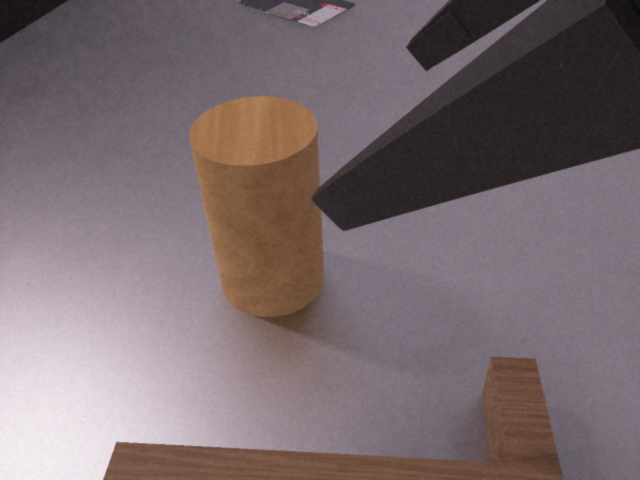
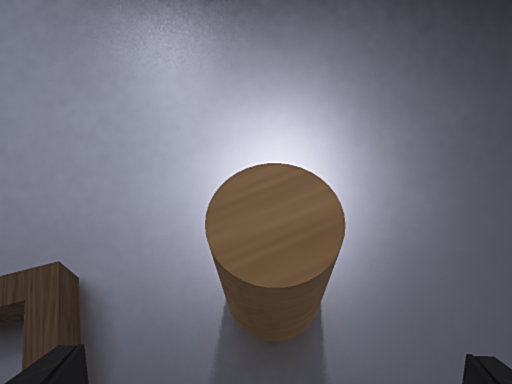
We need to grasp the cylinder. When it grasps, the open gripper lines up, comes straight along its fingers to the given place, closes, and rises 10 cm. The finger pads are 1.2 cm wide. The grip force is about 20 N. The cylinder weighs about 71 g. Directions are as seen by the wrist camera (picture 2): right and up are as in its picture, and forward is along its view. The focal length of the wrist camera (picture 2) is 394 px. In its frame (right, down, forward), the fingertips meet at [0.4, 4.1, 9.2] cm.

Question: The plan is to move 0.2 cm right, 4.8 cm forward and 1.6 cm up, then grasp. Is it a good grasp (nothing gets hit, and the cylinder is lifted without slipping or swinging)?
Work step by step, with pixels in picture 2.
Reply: Open fingertips: [150, 262] and [396, 266]
Their height above the table: 5.5 cm
Way in: clear.
The fingers overlap it by 2.5 cm from their tips.
Width at the pads: 4.3 cm
Once gripped, the pads press on it about 10° from head-on.
Weight: about 71 g
Center of mass: [273, 263]
The pads can hold that.
Answer: Yes
